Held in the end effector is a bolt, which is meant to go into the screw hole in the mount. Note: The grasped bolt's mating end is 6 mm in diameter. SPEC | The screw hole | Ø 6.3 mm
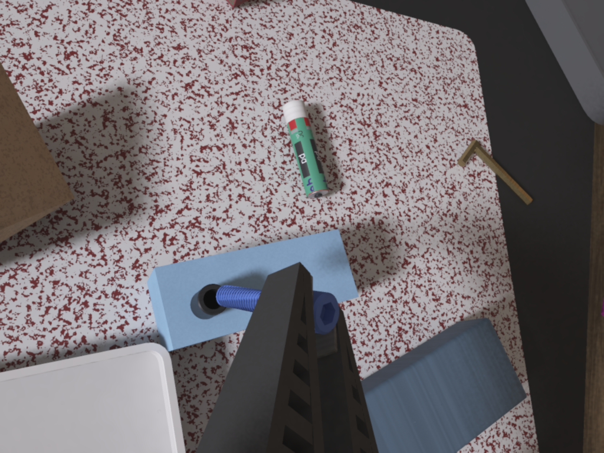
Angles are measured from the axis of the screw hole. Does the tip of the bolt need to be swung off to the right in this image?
Yes.

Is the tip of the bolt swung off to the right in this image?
No.

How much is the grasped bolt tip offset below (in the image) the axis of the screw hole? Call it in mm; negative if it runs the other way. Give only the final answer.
1.6

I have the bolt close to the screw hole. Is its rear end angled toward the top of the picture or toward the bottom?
Bottom

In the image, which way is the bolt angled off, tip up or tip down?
Tip up
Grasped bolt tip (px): (224, 295)
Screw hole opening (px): (213, 299)
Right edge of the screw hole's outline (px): (223, 299)
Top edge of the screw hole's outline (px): (214, 289)
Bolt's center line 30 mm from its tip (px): (305, 309)
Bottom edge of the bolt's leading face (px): (222, 306)
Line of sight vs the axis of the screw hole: 14°
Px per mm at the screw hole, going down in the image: 3.2
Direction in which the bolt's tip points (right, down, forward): [-0.73, -0.02, 0.68]
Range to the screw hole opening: 15.4 cm

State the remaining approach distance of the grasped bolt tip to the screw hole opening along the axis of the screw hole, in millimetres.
Unclear from nearly end-on: probably 15 to 32 mm. A side view would help.
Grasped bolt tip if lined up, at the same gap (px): (227, 289)
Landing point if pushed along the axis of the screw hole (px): (210, 304)
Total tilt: 29°
